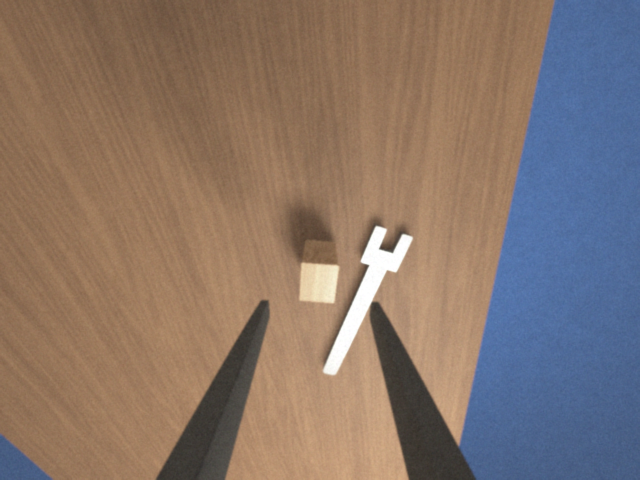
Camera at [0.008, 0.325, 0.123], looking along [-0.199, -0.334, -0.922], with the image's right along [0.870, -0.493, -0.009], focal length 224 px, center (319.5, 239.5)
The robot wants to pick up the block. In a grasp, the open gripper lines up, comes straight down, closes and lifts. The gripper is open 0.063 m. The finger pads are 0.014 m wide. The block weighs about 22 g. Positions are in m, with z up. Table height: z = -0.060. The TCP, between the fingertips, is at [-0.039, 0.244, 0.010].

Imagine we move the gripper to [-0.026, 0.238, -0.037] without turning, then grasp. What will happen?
It's held firmly, and lifts cleanly.
